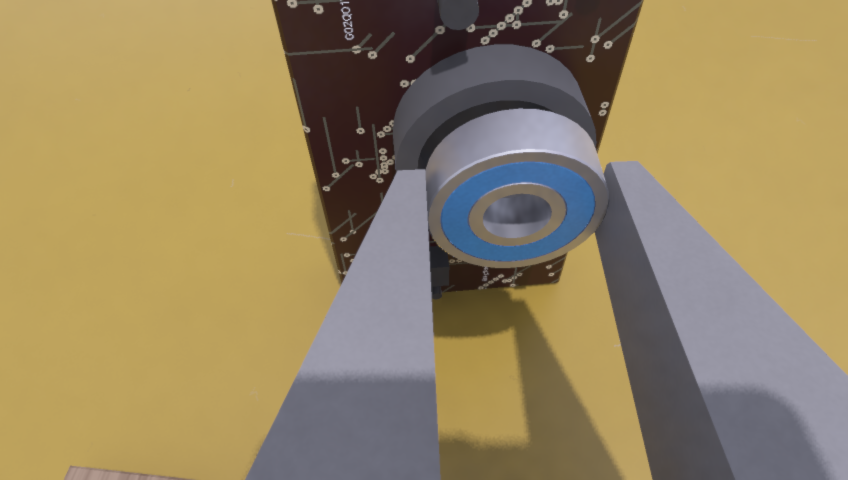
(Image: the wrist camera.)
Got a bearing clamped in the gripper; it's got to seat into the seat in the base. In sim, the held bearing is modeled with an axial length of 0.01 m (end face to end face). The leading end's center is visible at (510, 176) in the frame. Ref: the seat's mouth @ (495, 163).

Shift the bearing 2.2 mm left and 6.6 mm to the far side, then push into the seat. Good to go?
No. Tilt the bearing's tail end 3 degrees right, pivoting on its leading end. Then make that move, and guide it straight in.
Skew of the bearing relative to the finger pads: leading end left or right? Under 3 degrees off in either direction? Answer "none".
none
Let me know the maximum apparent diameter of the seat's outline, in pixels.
159 px
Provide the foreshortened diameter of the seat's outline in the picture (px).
109 px
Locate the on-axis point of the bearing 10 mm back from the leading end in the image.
(516, 216)
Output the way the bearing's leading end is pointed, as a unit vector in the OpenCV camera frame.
[-0.03, -0.79, 0.61]
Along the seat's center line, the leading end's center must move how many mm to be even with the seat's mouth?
10.6 mm
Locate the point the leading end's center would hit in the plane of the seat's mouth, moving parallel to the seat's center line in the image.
(500, 138)
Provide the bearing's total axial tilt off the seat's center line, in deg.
3 degrees
